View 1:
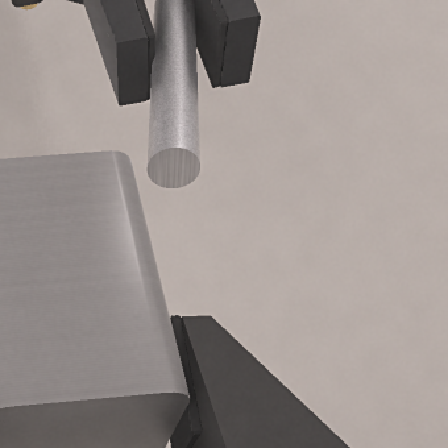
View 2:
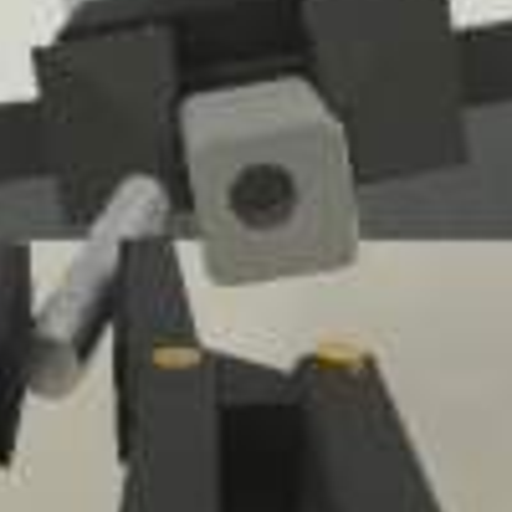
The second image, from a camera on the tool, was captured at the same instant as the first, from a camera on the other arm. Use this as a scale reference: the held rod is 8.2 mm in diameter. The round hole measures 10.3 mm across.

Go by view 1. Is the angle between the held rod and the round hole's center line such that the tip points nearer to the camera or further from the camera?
Nearer
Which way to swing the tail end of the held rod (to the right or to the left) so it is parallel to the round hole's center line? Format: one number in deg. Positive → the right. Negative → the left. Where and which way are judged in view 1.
-12
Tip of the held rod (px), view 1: (173, 168)
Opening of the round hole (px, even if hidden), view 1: (59, 199)
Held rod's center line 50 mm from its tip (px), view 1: (174, 9)
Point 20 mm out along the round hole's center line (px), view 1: (46, 114)
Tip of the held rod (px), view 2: (142, 202)
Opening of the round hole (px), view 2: (263, 198)
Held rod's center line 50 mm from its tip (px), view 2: (49, 363)
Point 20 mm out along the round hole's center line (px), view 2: (276, 234)
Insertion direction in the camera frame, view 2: [-0.01, -0.25, 0.97]
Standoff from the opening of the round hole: 1.8 mm
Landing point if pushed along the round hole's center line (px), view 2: (142, 199)
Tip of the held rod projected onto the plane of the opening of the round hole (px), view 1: (175, 177)
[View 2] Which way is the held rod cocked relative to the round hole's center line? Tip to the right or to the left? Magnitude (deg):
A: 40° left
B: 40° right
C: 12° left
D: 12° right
D
